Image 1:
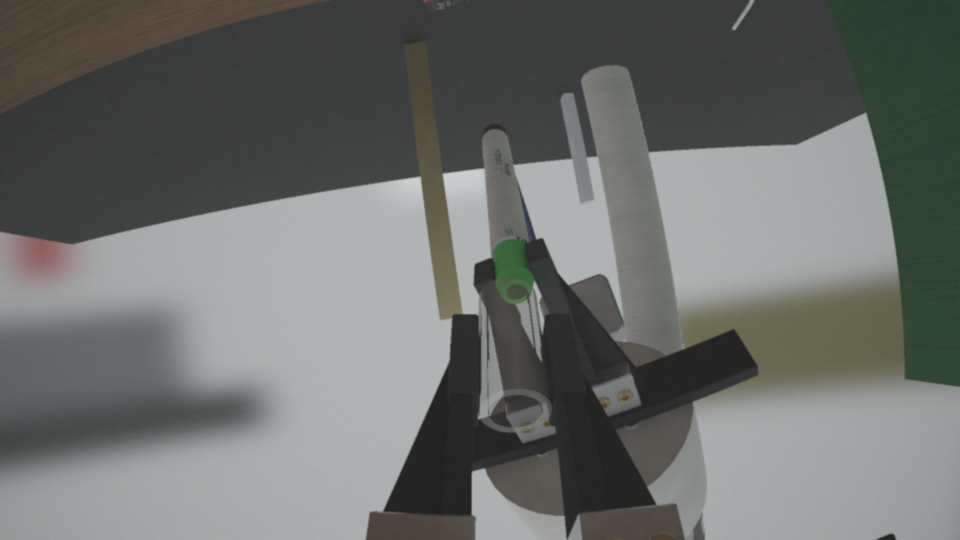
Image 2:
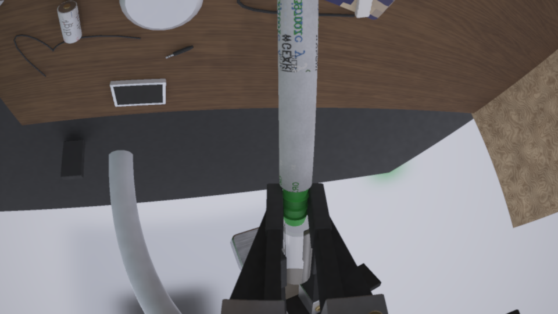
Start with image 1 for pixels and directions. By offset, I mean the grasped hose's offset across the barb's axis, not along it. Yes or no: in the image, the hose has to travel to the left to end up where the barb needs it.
No
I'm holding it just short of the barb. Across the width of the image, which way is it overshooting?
To the left.
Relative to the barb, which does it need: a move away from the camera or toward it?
away
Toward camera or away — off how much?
3 mm toward the camera.
